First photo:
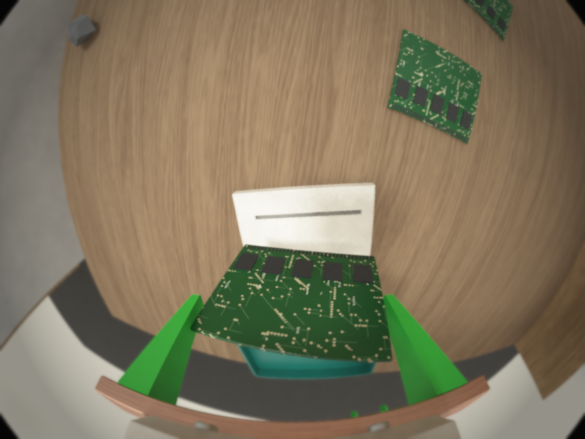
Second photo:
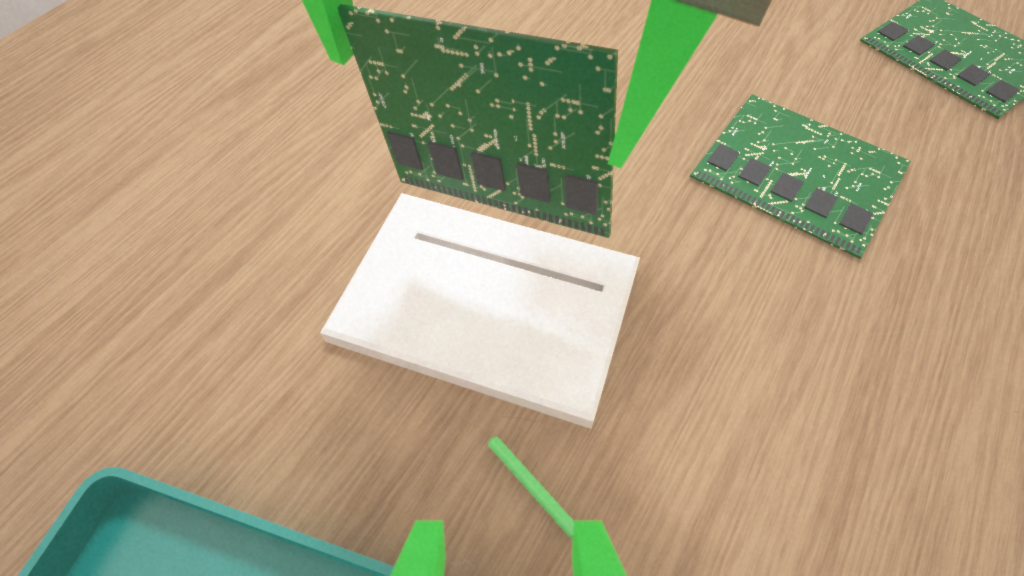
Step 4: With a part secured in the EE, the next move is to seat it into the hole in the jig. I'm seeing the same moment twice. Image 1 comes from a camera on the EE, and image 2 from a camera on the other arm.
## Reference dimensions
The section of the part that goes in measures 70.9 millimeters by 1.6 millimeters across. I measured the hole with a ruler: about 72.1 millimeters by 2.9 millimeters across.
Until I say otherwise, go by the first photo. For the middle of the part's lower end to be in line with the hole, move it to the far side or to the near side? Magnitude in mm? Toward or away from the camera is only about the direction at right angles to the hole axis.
5.4 mm to the near side
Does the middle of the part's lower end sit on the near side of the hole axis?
no
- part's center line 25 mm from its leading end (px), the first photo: (301, 283)
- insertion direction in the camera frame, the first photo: [0.07, -0.42, 0.90]
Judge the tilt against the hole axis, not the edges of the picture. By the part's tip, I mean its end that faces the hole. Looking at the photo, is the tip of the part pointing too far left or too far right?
It's pointing too far right.
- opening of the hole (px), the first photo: (308, 215)
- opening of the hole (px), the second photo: (506, 260)
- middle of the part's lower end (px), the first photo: (308, 251)
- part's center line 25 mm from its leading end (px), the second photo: (488, 145)
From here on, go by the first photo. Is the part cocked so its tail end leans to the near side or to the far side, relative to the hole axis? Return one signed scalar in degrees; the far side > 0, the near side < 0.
1
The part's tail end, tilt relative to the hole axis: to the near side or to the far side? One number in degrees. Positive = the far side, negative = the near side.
1
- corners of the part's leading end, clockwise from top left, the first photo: (247, 244), (371, 255), (371, 258), (248, 246)
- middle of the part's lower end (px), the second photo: (499, 207)
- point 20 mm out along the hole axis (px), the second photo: (505, 225)
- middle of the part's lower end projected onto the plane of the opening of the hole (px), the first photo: (308, 222)
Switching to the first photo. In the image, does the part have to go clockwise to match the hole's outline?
No.
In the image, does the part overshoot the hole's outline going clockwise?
Yes.
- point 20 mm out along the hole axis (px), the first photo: (307, 229)
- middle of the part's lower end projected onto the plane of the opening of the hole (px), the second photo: (501, 272)
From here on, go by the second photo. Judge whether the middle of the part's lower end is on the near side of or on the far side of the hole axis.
near side
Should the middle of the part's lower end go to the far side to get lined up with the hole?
yes
